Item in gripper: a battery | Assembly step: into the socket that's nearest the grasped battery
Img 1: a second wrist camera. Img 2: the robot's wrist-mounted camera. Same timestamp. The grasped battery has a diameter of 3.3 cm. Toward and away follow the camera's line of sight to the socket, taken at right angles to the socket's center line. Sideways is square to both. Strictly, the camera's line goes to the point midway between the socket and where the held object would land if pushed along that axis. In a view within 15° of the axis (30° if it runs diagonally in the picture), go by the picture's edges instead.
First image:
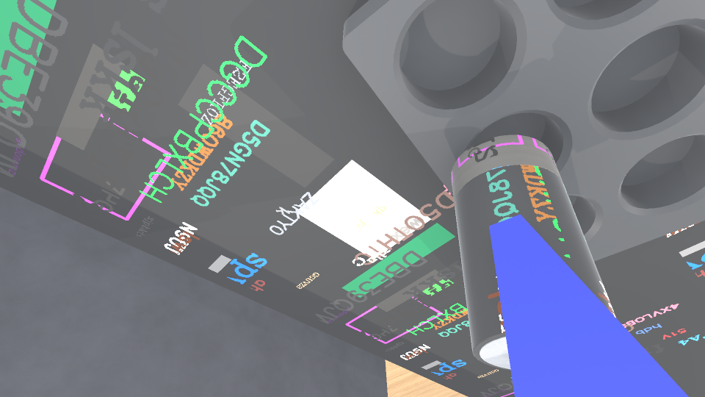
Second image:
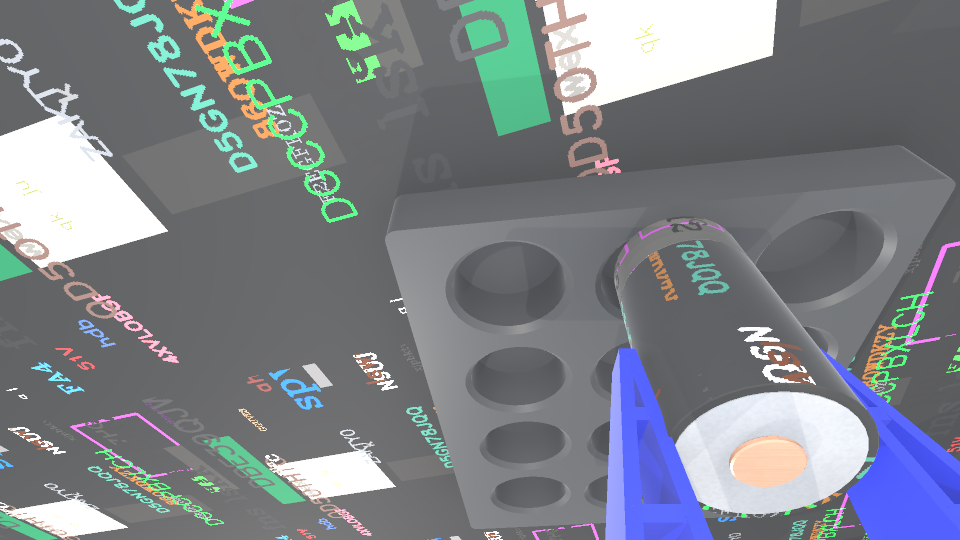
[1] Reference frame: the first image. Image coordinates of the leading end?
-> (499, 171)
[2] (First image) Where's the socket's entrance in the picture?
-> (514, 159)
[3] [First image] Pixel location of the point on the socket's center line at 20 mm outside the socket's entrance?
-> (537, 195)
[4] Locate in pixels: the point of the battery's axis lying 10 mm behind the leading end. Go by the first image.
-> (505, 192)
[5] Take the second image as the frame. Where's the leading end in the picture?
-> (675, 271)
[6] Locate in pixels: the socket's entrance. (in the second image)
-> (661, 278)
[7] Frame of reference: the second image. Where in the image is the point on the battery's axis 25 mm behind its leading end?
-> (702, 326)
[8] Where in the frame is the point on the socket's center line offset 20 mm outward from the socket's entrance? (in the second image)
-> (683, 330)
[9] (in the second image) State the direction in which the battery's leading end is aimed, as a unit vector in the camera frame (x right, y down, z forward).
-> [0.11, -0.50, 0.86]
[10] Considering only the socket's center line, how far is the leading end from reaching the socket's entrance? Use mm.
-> 4 mm
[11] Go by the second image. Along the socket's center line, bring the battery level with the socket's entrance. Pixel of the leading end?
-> (671, 261)
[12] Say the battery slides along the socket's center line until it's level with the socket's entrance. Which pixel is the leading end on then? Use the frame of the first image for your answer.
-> (496, 164)
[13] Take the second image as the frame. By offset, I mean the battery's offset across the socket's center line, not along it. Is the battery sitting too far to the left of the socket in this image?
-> No
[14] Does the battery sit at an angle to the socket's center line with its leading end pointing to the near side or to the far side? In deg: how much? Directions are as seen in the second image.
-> 11 degrees to the far side
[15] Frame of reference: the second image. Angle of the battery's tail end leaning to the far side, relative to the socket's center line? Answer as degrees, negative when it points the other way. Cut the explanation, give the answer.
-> -11
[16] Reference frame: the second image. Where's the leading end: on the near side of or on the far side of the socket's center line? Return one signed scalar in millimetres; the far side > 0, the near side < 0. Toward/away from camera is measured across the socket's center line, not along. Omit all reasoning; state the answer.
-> -5
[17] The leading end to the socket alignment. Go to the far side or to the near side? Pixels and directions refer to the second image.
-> Far side
